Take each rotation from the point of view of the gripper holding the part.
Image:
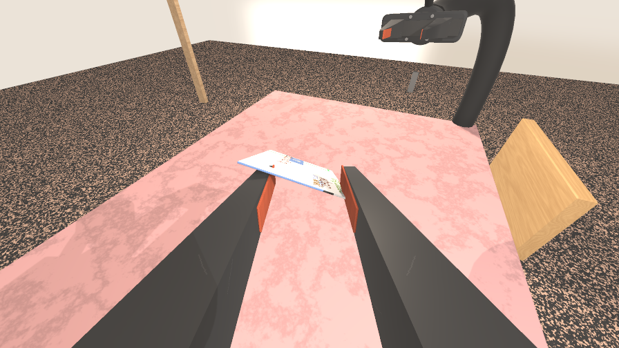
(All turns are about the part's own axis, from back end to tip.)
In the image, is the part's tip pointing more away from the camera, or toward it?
Away
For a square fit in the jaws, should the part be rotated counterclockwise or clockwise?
Counterclockwise
